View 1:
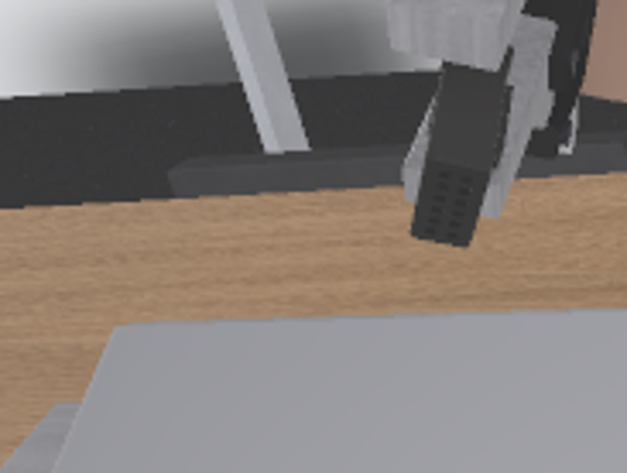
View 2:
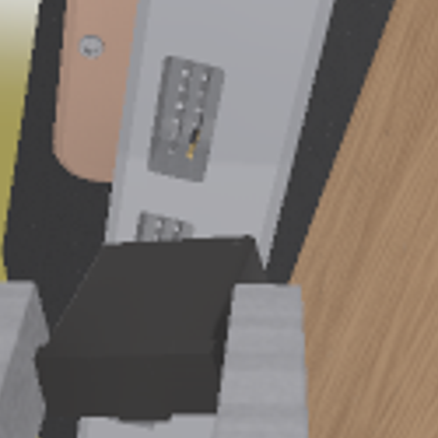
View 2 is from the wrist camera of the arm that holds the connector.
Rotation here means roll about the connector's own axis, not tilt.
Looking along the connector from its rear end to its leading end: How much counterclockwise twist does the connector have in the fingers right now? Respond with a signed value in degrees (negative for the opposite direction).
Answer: 11
